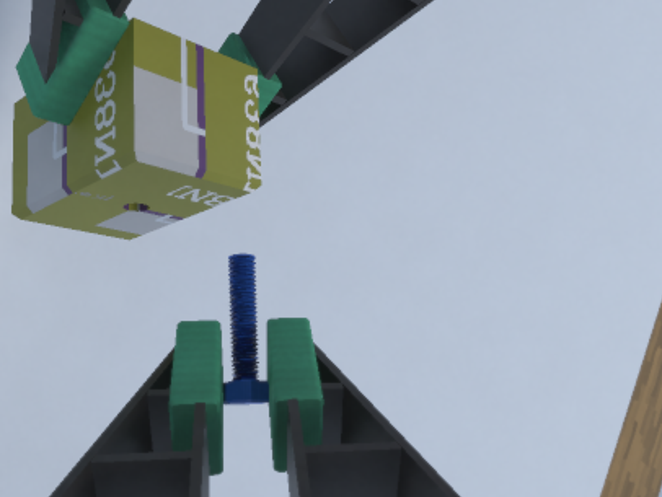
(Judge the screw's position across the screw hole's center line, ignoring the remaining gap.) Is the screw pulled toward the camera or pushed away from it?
pulled

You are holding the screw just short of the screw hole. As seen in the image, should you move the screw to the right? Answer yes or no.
No

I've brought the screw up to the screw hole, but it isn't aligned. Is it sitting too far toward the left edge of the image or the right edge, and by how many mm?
The right edge, 19 mm
